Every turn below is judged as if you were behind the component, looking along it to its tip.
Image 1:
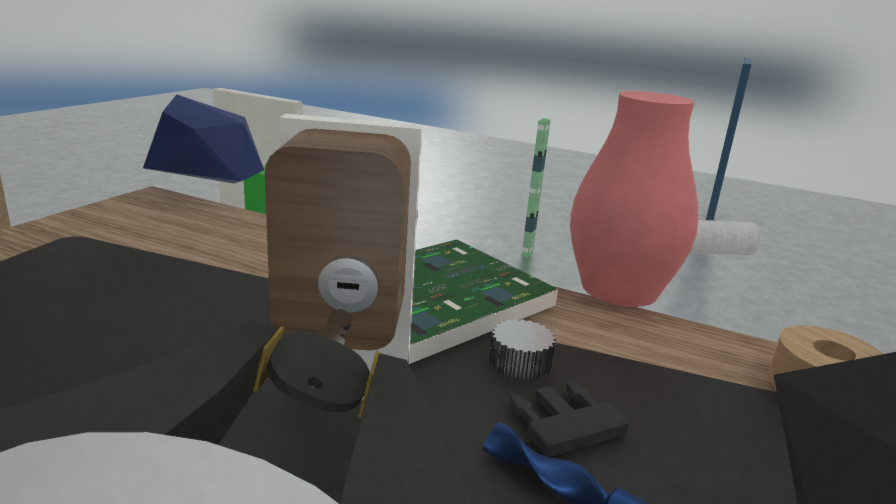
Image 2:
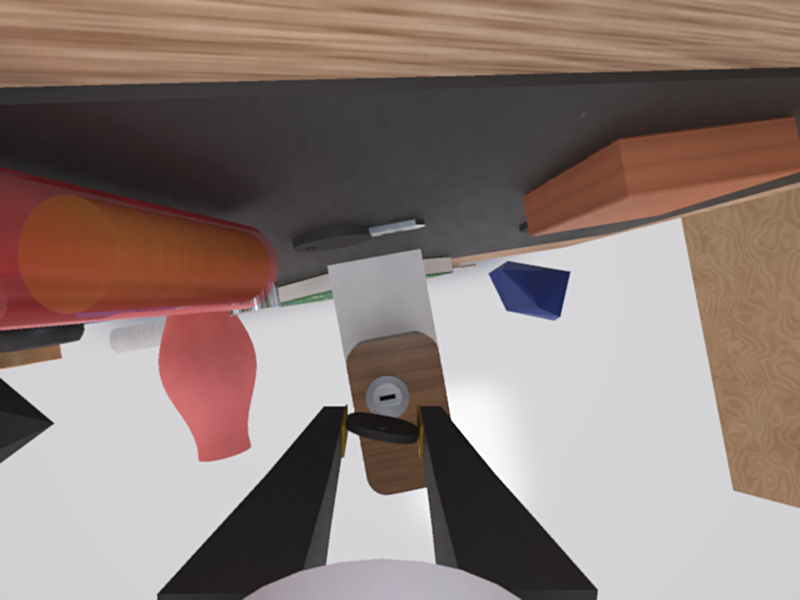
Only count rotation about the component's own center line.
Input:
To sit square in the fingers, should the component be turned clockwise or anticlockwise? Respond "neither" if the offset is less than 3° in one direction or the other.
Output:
anticlockwise

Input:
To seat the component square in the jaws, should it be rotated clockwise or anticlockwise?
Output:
anticlockwise
